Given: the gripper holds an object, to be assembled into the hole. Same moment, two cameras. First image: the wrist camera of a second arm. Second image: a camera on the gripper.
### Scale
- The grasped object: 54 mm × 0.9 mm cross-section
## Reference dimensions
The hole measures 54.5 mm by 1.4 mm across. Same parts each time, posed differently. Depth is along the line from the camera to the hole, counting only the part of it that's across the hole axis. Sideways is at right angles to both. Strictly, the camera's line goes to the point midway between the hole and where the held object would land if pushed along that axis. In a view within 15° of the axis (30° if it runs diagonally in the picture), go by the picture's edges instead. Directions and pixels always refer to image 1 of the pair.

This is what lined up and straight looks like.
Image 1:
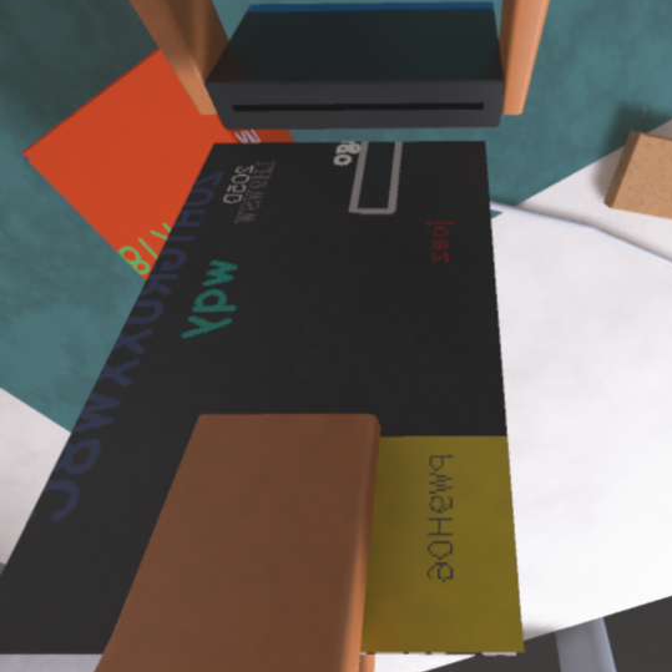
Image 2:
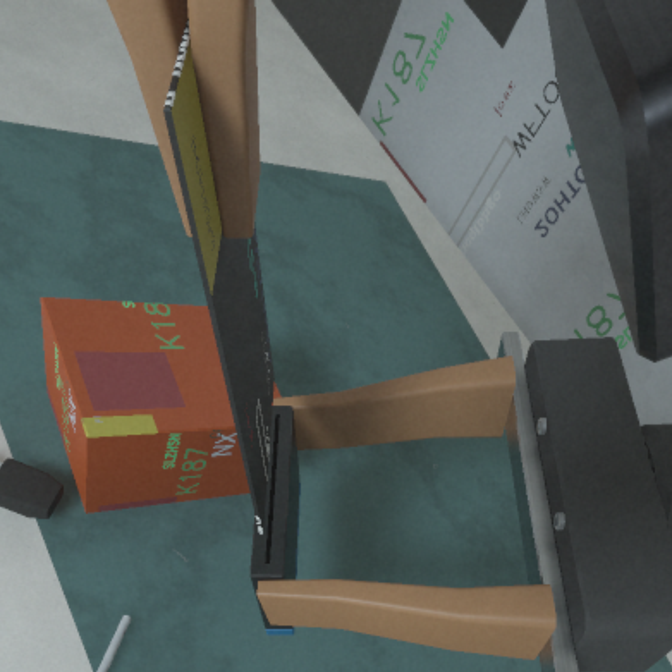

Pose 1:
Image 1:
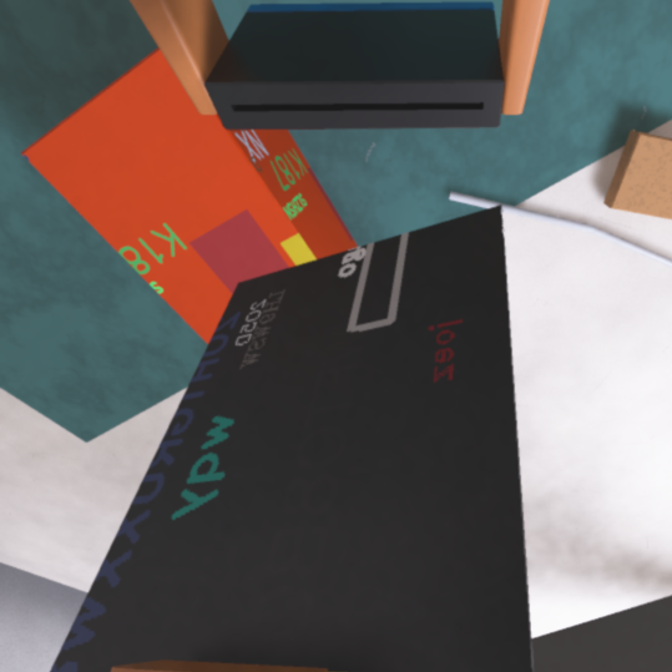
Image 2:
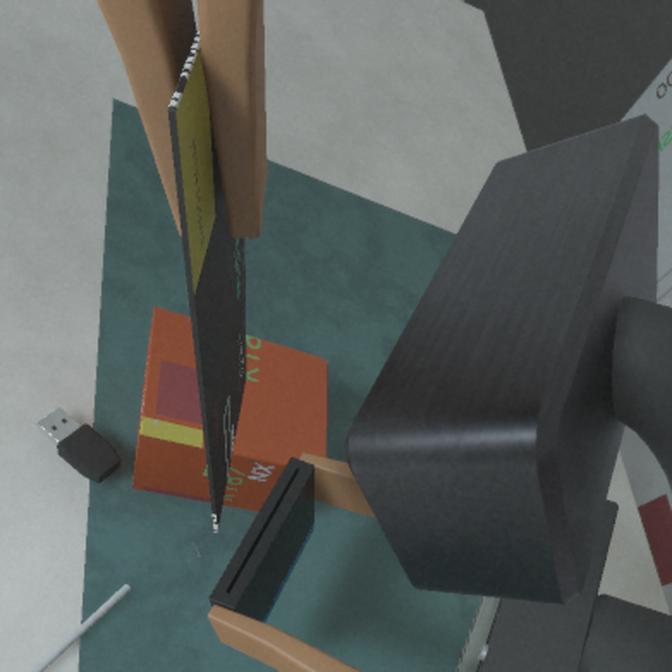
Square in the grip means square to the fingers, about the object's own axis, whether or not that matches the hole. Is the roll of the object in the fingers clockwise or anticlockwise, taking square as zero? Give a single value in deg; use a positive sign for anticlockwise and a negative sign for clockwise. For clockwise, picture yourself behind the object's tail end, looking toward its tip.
-3
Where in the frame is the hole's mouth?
(357, 107)

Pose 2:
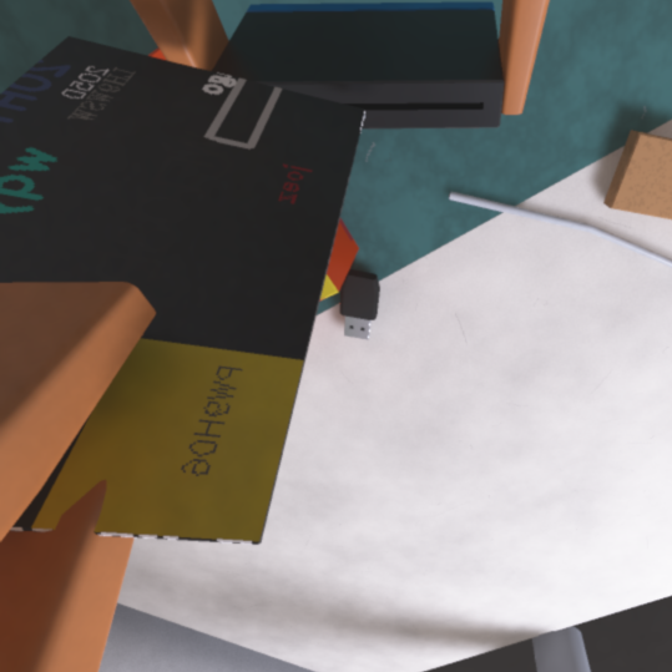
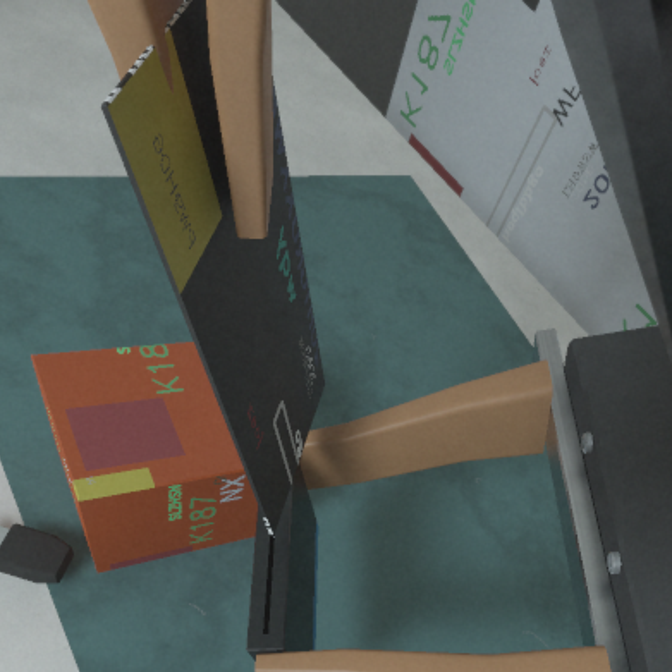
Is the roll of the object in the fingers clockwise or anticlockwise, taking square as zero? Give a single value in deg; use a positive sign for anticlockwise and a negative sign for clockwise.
-13
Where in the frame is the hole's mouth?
(357, 107)

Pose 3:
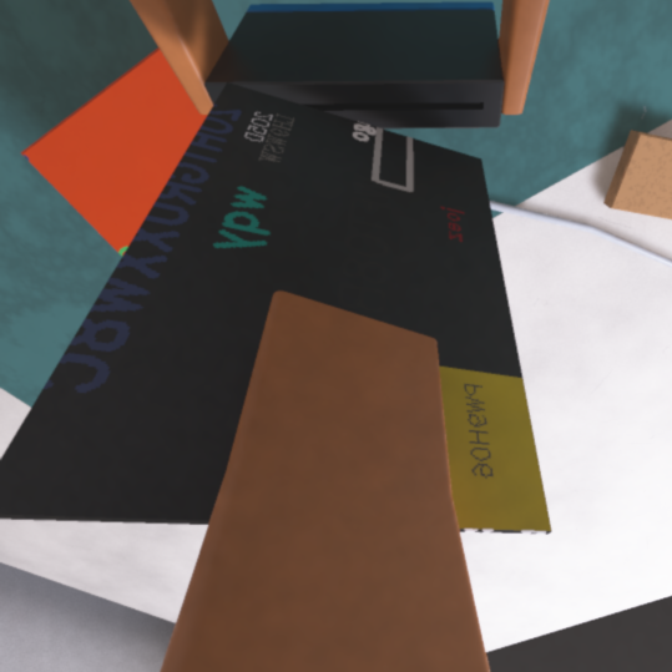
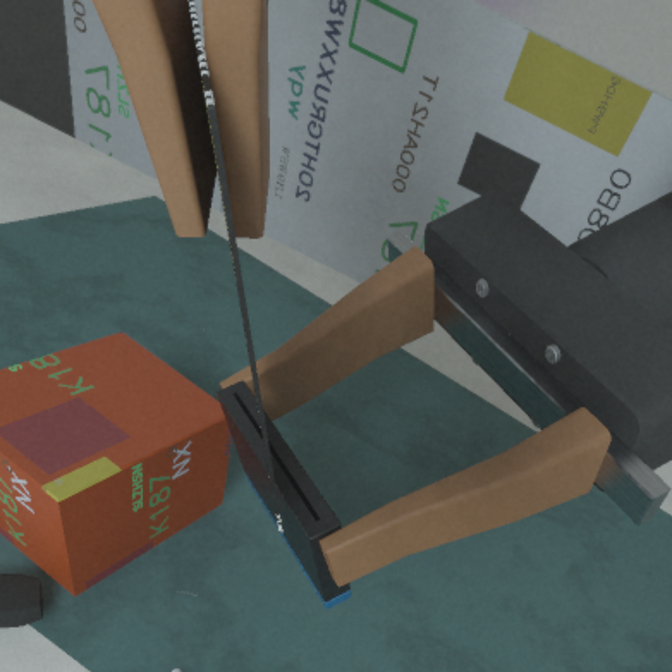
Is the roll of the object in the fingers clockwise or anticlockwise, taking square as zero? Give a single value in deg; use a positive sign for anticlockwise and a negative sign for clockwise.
11
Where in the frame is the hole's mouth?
(357, 107)

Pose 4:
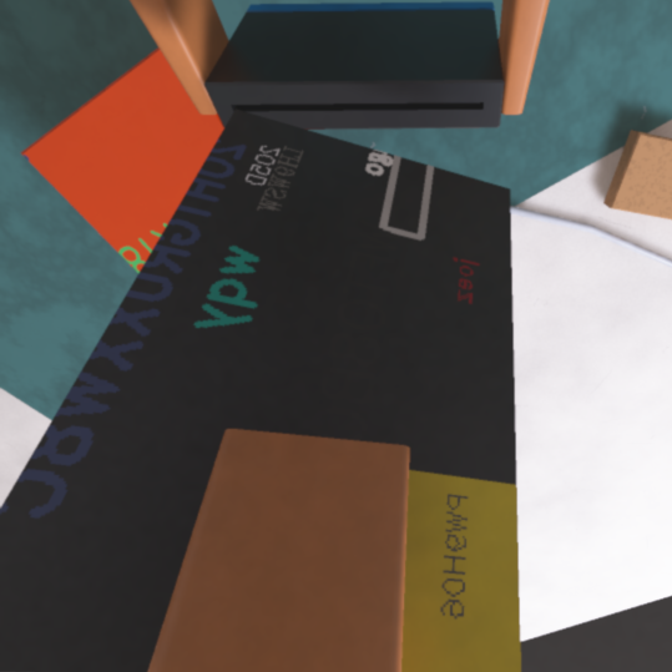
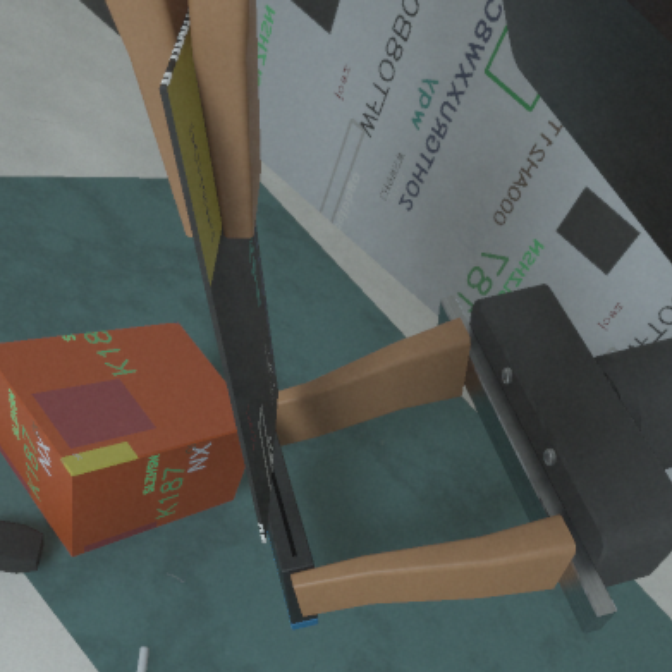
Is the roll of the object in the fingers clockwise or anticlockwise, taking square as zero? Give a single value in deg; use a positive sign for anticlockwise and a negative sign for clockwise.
0
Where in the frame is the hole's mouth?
(357, 107)
